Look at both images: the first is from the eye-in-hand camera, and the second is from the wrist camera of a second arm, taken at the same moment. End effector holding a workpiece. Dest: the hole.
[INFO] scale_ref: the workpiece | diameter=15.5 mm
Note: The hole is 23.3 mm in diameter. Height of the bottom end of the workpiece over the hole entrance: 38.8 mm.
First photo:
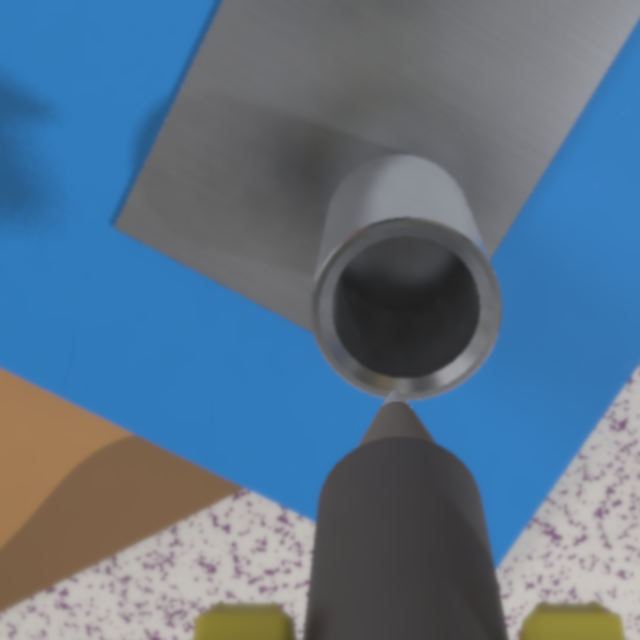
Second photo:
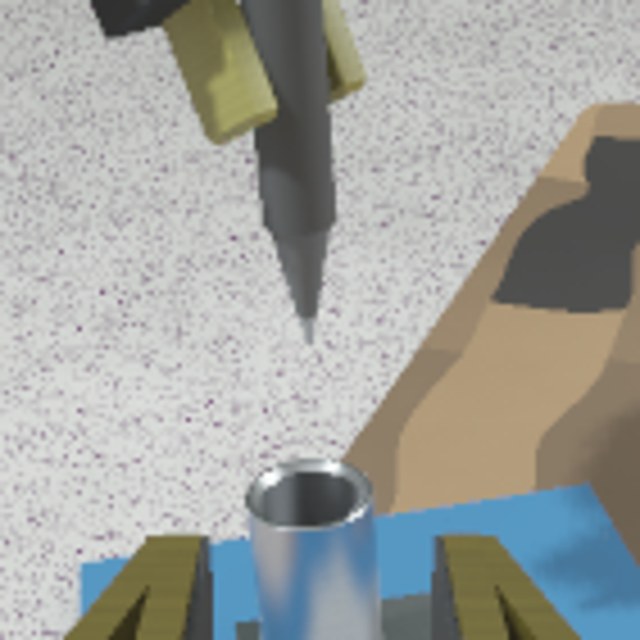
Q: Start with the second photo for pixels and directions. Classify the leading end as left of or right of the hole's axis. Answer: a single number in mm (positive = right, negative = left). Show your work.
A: Leading end at (309, 343), hole at (309, 492)
Gap along the axis ≈ 38.8 mm
Pushed straight in, it lands at (322, 491)
Its miss has a component of 13.2 px right
Scale that way ≈ 4.33 px/mm
Offset = 13.2 / 4.33 = 3.0 mm
=> 3.0
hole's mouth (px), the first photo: (406, 312)
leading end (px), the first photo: (395, 396)
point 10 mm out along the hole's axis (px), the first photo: (408, 333)
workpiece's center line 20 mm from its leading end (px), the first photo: (398, 470)
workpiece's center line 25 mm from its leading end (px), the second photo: (301, 237)
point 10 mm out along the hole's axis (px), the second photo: (305, 456)
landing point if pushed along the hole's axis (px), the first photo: (390, 301)
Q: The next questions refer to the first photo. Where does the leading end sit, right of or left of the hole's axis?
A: left
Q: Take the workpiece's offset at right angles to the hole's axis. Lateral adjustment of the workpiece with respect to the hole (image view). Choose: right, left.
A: Right
